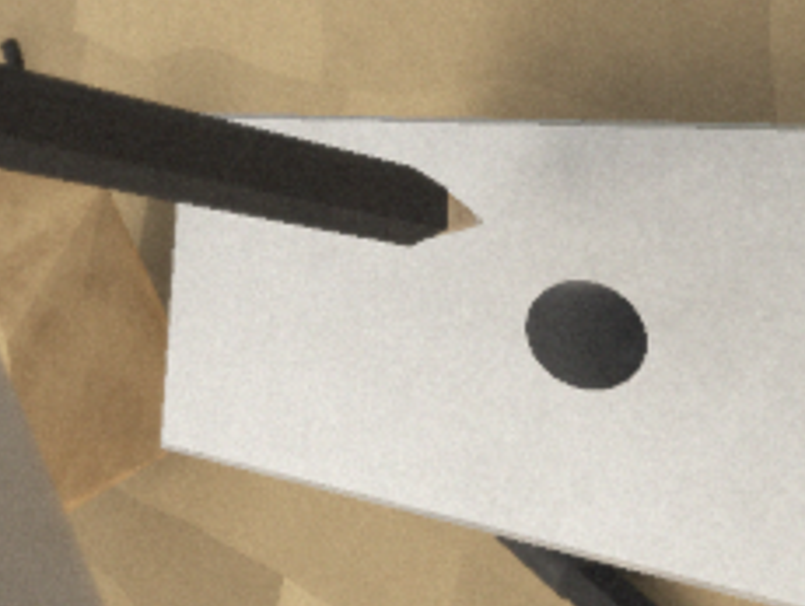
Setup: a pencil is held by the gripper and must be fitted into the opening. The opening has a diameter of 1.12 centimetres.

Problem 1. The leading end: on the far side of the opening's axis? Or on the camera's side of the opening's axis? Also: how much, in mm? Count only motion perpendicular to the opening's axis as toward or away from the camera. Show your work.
Leading end at (479, 221), opening at (584, 334)
Gap along the axis ≈ 6.2 mm
Pushed straight in, it lands at (505, 227)
Its miss has a component of 91.7 px away from the camera
Scale that way ≈ 10.55 px/mm
Offset = 91.7 / 10.55 = 8.7 mm
Answer: far side, 8.7 mm
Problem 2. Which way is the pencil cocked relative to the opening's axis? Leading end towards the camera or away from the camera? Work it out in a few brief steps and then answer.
If it were straight, the pencil would be seen about 24° from end-on
It's seen about 26° from end-on
Its rear end leans 26 - 24 = 2° away from the camera, so its leading end points towards the camera
Answer: towards
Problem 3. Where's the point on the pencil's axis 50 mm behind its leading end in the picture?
(189, 157)
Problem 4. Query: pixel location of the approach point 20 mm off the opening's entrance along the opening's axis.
(496, 321)
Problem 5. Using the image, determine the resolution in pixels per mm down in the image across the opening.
9.7
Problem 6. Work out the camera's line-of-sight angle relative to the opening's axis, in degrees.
20 degrees
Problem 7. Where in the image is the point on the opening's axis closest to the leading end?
(558, 330)
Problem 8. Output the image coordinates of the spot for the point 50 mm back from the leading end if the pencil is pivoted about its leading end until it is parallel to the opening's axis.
(209, 156)
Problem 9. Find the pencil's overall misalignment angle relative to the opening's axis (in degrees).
2 degrees
